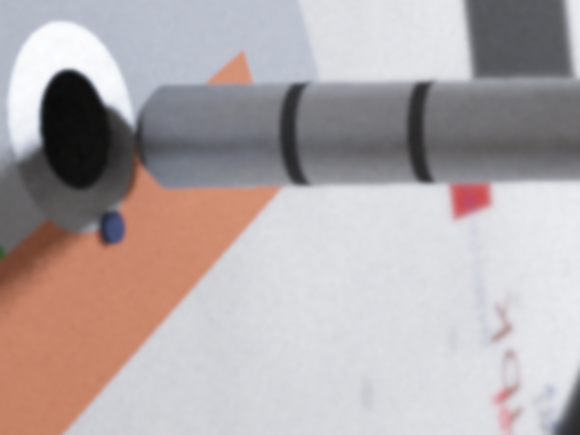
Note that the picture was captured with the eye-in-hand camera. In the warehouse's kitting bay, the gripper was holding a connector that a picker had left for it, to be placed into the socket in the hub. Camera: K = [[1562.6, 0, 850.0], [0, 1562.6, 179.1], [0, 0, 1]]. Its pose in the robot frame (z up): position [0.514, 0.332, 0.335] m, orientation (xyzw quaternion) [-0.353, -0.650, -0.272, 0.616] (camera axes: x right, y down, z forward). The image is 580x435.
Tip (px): (151, 137)
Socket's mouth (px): (75, 128)
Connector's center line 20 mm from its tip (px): (480, 131)
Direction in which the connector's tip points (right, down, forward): [-1.00, 0.02, 0.02]
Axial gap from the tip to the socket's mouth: 1.4 mm
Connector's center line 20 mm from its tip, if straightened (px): (471, 108)
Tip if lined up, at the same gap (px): (98, 126)
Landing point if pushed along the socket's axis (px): (130, 139)
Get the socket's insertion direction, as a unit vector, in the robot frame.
[0.00, 0.00, -1.00]
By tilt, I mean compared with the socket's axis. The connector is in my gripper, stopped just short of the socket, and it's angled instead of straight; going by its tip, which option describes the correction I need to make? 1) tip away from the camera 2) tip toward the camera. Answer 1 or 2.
1
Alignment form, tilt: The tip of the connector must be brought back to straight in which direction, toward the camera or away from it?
The tip must be brought back 4° away from the camera.
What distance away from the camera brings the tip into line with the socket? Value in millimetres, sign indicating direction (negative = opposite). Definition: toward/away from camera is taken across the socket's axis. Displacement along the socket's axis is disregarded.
-5.6
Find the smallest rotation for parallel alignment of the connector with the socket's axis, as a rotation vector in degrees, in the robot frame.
[6, 0, 0]
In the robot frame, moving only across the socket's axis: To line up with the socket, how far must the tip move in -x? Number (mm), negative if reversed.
-3.1
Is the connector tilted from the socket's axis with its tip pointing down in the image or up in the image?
Up
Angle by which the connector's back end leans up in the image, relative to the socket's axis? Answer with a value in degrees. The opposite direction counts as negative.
-4
